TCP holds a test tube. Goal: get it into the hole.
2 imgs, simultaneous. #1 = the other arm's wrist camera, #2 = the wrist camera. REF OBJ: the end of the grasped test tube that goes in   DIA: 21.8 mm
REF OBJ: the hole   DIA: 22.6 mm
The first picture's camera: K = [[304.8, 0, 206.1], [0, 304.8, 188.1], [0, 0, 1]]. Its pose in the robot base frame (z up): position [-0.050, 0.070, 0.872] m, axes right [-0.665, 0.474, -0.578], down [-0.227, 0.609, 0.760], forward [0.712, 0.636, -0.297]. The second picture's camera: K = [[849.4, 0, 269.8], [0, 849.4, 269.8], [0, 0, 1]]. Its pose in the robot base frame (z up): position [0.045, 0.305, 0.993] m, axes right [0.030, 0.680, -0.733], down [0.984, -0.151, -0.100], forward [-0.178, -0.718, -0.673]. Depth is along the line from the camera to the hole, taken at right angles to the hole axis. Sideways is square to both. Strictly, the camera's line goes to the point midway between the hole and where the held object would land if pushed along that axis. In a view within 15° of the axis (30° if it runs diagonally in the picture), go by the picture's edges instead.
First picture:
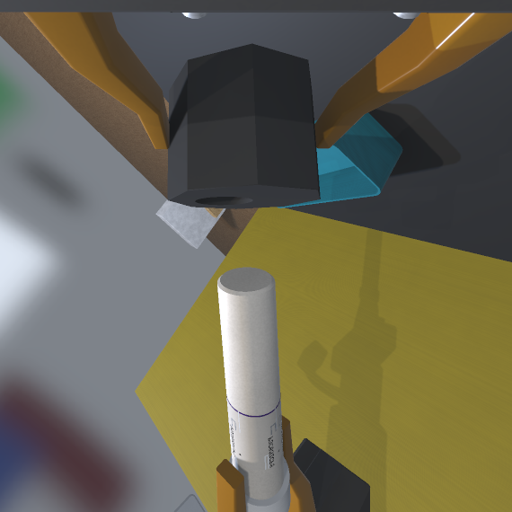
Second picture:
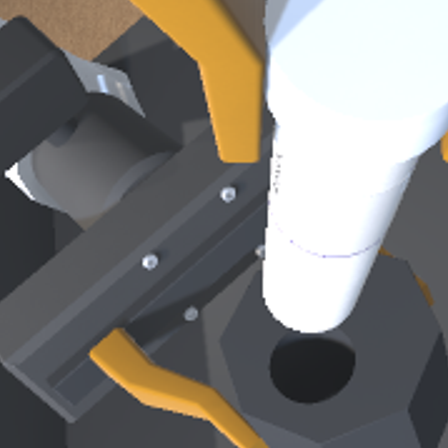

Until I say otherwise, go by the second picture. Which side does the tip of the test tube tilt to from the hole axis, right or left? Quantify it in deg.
Left, 10.8°
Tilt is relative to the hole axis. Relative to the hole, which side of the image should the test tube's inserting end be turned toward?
Right
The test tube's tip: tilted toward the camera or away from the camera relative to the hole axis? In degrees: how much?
Away, 18.4°
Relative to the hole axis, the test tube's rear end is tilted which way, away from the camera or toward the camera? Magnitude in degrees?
Toward, 18.4°
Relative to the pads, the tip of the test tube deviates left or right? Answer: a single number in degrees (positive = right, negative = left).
0.0
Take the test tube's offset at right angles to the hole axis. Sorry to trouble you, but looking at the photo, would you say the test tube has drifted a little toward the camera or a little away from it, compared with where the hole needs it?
away
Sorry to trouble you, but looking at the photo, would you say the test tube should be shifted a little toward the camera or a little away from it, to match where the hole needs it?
toward
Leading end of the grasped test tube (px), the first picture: [245, 278]
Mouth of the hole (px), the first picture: [223, 201]
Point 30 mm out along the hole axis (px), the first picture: [225, 280]
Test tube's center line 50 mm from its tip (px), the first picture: [253, 392]
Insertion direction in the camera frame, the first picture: [-0.01, -0.98, 0.19]
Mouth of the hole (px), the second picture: [311, 362]
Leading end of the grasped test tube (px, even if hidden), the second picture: [310, 287]
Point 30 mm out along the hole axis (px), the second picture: [282, 306]
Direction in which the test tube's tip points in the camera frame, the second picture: [-0.03, 0.33, 0.94]
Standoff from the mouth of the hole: 30 mm
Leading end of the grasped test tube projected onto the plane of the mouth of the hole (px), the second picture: [336, 344]
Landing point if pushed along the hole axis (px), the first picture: [243, 201]
